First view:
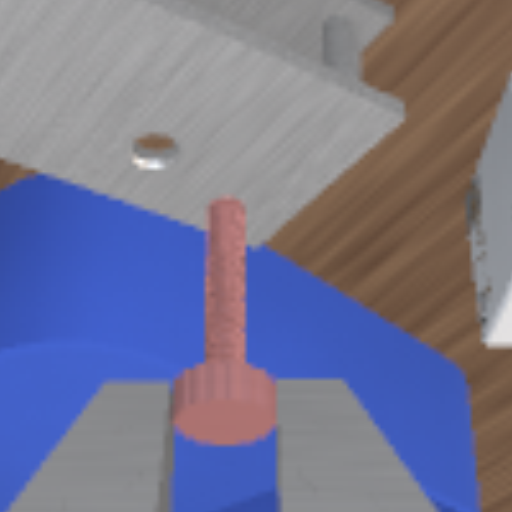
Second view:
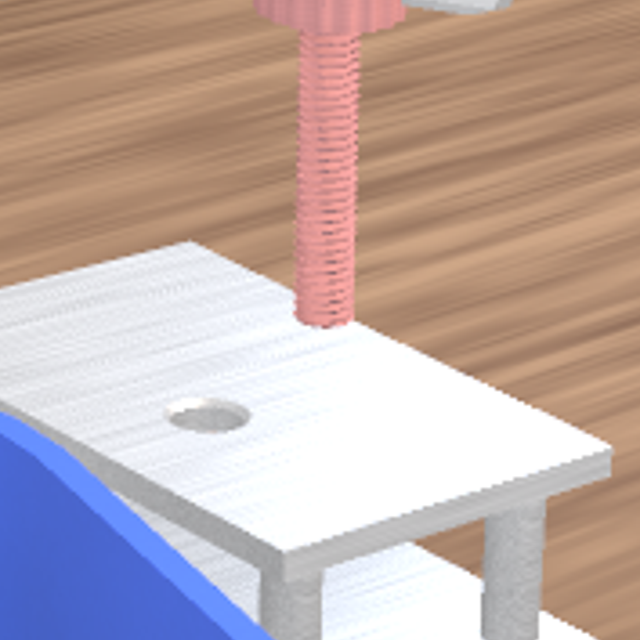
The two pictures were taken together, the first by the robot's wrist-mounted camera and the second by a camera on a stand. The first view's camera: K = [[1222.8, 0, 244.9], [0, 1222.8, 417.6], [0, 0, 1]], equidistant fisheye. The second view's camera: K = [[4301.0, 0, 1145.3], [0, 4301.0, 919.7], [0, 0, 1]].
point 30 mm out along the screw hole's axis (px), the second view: [211, 68]
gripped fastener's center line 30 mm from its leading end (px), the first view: [224, 416]
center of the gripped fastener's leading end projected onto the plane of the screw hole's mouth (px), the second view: [320, 430]
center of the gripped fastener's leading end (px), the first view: [226, 207]
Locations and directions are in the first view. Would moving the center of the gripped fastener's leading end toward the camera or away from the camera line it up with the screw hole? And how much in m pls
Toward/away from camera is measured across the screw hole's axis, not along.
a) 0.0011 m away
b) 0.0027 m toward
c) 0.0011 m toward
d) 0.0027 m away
a
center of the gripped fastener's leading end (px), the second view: [323, 317]
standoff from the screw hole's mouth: 0.0100 m
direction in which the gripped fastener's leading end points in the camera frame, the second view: [-0.11, 0.86, 0.49]
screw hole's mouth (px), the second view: [207, 414]
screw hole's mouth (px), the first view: [155, 151]
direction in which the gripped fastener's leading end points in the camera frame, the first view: [0.00, -0.89, 0.46]
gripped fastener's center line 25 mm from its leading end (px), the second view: [329, 23]
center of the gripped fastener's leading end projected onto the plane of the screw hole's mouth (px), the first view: [226, 147]
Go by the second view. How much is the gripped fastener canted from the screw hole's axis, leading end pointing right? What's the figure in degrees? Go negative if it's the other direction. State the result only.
0.3
